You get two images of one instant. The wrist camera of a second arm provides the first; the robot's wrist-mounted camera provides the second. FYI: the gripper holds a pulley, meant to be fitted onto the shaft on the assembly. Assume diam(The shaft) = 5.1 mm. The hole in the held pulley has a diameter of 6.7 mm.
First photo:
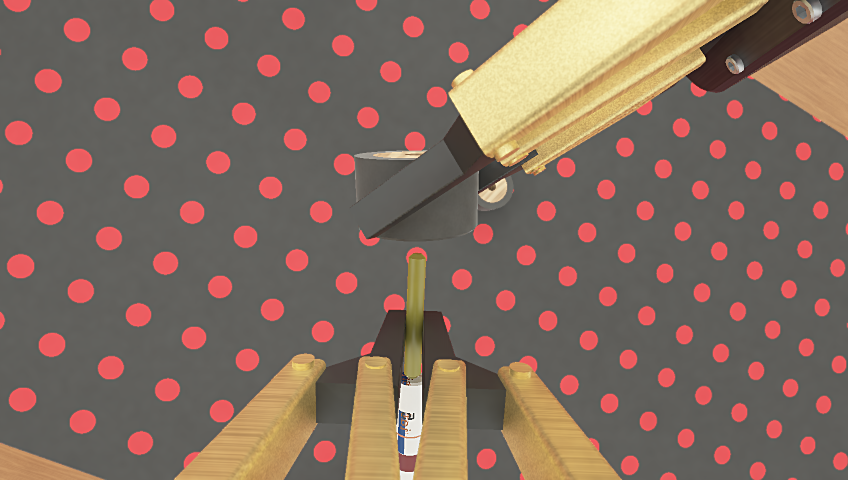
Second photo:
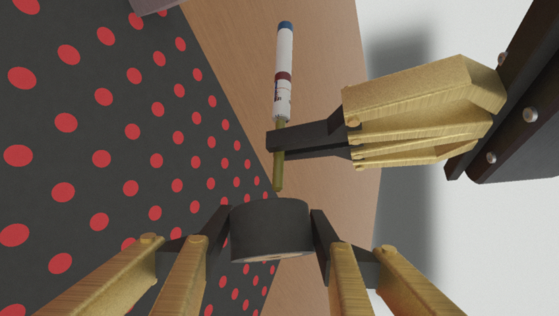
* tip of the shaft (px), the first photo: (417, 253)
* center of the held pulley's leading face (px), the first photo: (417, 225)
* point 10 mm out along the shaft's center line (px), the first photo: (418, 219)
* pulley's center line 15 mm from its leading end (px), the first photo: (417, 174)
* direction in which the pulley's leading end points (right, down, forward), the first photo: [0.01, 0.96, 0.28]
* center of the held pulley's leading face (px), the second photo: (268, 208)
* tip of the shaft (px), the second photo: (277, 191)
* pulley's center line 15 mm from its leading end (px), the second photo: (272, 243)
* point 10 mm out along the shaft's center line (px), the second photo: (276, 213)
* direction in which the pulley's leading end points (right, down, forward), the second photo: [-0.11, -0.91, 0.41]
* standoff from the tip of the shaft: 7.7 mm
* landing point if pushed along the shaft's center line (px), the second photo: (269, 191)
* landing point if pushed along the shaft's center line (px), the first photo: (416, 251)
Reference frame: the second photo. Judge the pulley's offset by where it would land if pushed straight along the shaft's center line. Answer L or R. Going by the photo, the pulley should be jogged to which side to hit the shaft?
R
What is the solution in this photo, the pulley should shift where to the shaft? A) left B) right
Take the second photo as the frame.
B
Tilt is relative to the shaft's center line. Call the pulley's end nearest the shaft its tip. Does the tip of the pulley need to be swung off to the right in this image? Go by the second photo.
Yes.
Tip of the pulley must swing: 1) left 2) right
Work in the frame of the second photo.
2
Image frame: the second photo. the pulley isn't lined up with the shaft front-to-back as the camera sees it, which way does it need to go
forward, toward the camera
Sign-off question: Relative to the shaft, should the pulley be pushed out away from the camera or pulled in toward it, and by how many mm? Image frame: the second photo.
In toward the camera, 1.5 mm
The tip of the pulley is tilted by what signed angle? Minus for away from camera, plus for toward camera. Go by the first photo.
-8°
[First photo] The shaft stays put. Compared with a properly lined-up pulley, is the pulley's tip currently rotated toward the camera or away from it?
The tip is rotated 8° away from the camera.
